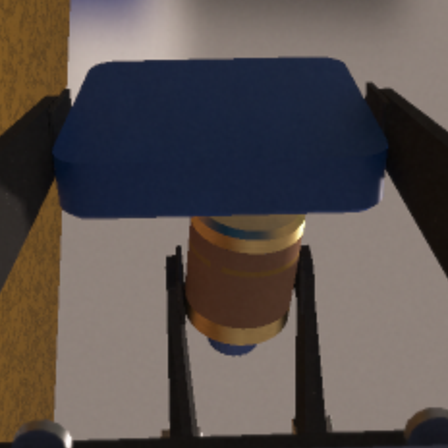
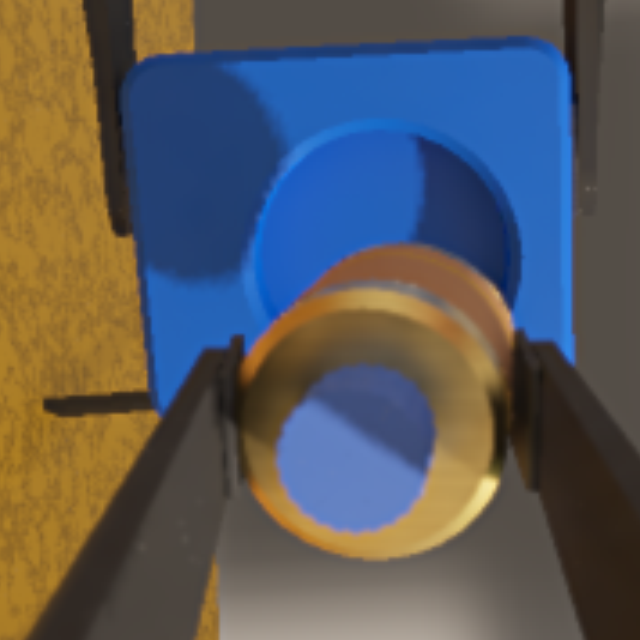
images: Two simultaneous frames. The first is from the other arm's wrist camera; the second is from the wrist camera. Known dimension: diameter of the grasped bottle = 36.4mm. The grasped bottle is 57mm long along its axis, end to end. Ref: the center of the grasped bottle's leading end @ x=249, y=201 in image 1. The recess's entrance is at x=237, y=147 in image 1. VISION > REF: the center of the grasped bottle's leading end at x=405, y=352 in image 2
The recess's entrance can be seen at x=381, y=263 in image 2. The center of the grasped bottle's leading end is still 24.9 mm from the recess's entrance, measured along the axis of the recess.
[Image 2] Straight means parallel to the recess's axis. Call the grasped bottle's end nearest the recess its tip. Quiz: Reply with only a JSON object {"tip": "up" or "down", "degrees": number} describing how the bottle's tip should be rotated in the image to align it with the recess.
{"tip": "down", "degrees": 2}
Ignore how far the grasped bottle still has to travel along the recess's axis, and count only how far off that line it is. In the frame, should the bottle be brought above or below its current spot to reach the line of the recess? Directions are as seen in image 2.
Above
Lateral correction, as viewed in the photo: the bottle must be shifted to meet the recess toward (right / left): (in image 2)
Left
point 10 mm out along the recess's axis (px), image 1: x=237, y=178
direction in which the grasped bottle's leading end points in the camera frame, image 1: [0.09, -0.89, -0.44]
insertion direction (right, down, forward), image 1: [-0.01, -0.90, -0.43]
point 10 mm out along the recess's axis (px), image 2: x=379, y=270
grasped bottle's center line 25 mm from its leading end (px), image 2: x=386, y=392
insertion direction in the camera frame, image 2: [0.02, -0.26, 0.97]
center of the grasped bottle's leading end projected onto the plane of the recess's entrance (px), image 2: x=406, y=324
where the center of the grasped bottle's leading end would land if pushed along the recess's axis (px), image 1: x=249, y=130
